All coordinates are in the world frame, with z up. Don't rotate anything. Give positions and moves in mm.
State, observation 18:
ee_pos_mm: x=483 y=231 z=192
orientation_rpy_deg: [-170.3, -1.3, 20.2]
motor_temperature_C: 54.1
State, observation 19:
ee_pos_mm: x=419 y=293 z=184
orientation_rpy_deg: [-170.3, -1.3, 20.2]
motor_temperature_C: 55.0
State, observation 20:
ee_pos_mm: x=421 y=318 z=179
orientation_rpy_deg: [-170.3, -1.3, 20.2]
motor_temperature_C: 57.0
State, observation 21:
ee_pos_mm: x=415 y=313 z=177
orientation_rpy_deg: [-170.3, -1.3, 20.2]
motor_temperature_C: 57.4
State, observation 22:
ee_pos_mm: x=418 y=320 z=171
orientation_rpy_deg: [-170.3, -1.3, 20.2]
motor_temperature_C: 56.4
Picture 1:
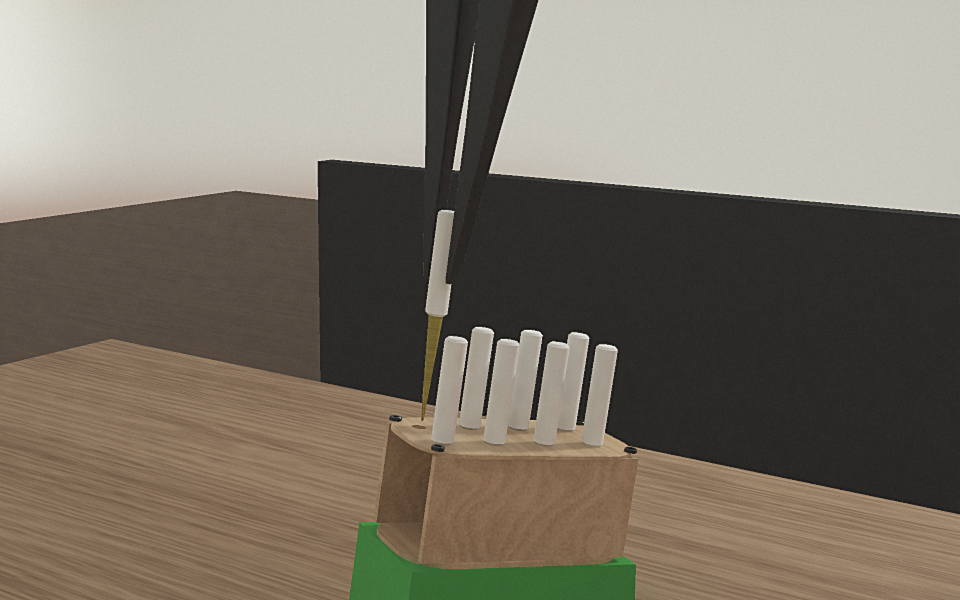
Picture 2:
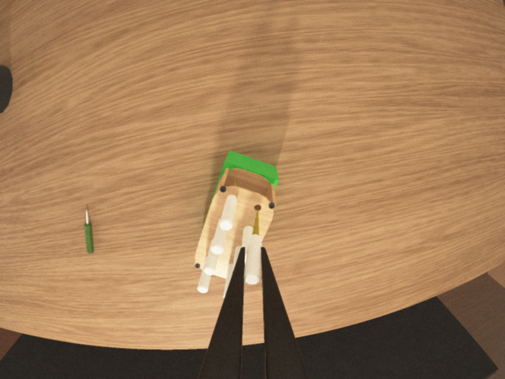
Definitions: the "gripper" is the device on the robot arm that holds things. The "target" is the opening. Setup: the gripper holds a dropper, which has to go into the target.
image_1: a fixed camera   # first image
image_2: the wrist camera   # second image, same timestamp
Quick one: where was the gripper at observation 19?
x=419 y=293 z=184
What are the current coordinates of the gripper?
x=418 y=320 z=171
